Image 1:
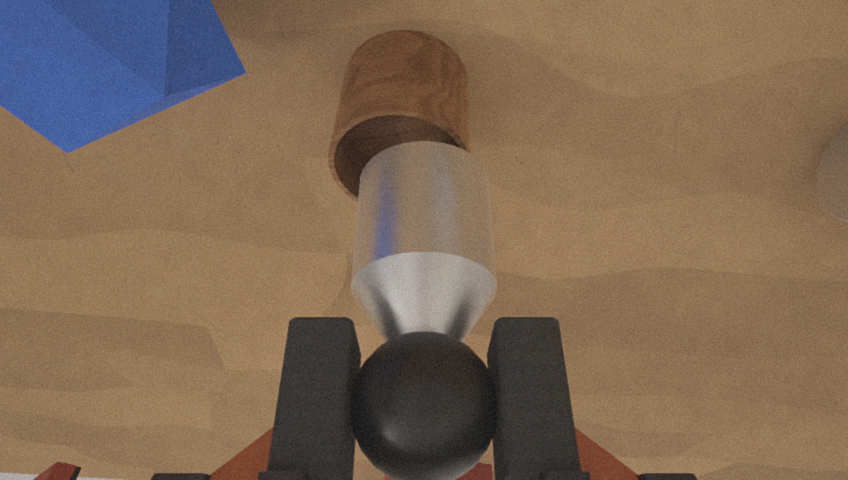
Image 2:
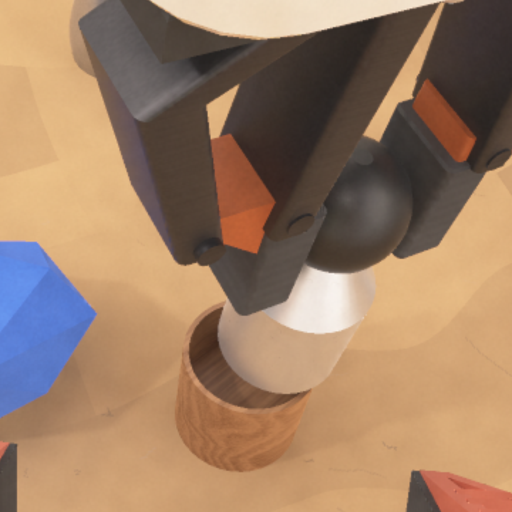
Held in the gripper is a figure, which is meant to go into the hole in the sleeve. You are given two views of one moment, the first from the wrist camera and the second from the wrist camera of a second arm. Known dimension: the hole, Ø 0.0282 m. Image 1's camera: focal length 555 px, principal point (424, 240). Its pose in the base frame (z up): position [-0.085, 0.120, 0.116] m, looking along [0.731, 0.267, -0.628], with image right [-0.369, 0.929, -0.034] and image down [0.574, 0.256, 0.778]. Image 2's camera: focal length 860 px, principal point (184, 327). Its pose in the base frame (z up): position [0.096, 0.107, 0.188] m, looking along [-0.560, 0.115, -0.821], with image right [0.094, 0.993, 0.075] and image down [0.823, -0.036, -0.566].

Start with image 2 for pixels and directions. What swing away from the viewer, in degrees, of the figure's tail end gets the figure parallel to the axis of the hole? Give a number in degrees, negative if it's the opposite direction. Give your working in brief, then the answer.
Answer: Leading end at (277, 339)
50 mm back along its center line: (346, 193)
If it were straight, that would be at (325, 179)
The difference has a component of 7.8 px toward the viewer
At about 4.12 px/mm, that's 7.8 / 4.12 = 1.9 mm
Its tail end leans asin(1.9 / 50) = 2° that way, so its leading end points away from the viewer
Answer: 2

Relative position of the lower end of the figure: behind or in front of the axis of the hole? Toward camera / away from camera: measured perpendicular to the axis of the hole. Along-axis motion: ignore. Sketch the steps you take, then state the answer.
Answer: Image 2: leading end at (277, 339), hole at (251, 353)
Image 1: leading end at (424, 184), hole at (399, 167)
Let g be the gap along the axis, d the offset away from image 2's camera, and s the offset to the right in image 2
s ≈ 4.8 mm
In image 2 it looks 4.4 mm out along the axis: 0.56 g + 0.83 d - 0.02 s = 4.4
In image 1 it looks 3.1 mm out along the axis: 0.69 g - 0.57 d + 0.44 s = 3.1
Solving: g = 3.8 mm, d = 2.9 mm
Answer: behind

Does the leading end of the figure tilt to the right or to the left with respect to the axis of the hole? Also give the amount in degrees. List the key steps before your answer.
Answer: Leading end at (277, 339)
50 mm back along its center line: (346, 193)
If it were straight, that would be at (325, 179)
The difference has a component of 23.7 px to the right
At about 5.86 px/mm, that's 23.7 / 5.86 = 4.0 mm
Its tail end leans asin(4.0 / 50) = 5° that way, so its leading end points to the left
Answer: left, 5°
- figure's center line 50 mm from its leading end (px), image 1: (424, 423)
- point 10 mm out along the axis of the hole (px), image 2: (258, 328)
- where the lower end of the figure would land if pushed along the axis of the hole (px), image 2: (275, 349)
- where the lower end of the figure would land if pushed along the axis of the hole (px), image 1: (424, 171)

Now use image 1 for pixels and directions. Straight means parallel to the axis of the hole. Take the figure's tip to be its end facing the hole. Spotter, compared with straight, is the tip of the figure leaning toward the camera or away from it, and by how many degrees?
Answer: Toward the camera, 5°
